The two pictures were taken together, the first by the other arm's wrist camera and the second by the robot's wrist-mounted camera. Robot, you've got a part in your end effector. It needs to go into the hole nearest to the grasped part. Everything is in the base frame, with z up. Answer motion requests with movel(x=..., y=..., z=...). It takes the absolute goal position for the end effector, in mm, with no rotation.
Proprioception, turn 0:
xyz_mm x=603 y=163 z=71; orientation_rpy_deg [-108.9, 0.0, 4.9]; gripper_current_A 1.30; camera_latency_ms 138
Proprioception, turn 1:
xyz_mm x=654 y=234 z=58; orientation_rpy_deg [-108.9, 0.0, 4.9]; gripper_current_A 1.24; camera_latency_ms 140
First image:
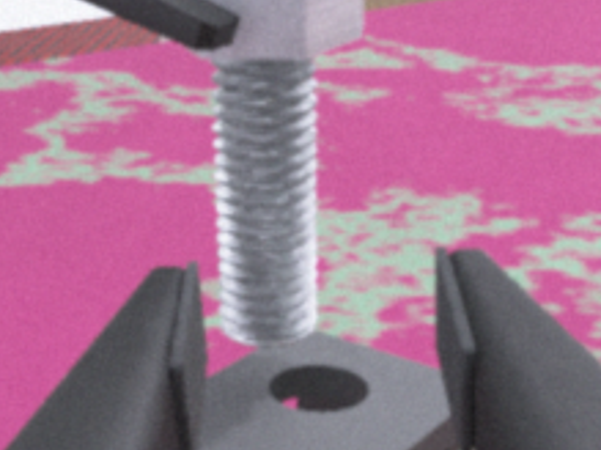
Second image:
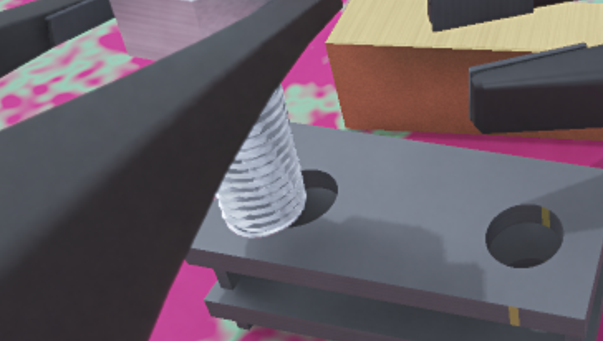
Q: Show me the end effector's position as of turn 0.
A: x=603 y=163 z=71
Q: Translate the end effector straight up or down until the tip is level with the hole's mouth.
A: movel(x=654, y=234, z=50)
